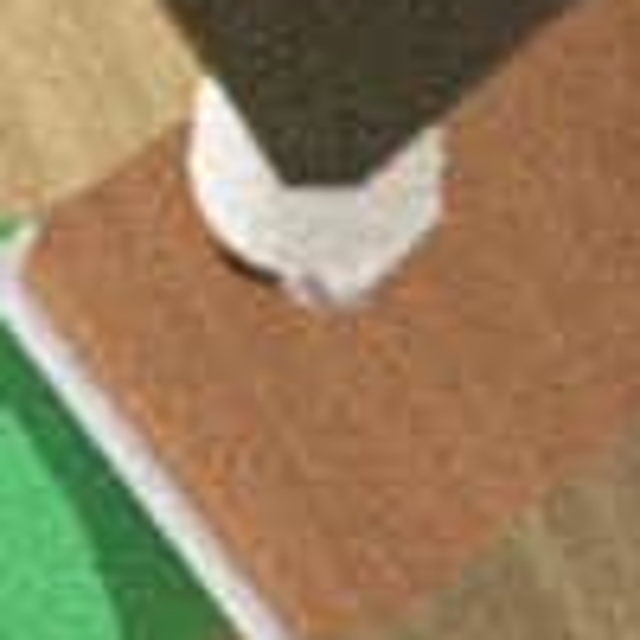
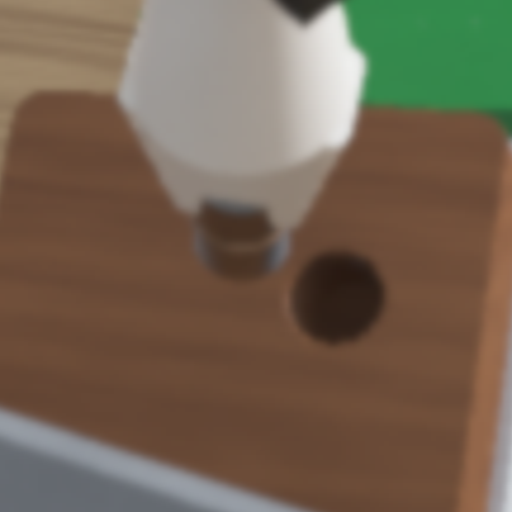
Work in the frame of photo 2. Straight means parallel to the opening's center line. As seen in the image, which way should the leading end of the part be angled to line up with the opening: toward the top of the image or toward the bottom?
top
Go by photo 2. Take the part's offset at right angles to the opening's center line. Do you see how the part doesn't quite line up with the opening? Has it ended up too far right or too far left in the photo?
It's ended up too far left.
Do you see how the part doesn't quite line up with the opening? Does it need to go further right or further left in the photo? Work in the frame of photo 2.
It needs to go further right.
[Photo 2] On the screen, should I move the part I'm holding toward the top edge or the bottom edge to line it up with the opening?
bottom
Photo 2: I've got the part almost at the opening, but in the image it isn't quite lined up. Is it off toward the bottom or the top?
top
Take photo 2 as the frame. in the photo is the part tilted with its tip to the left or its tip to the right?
left
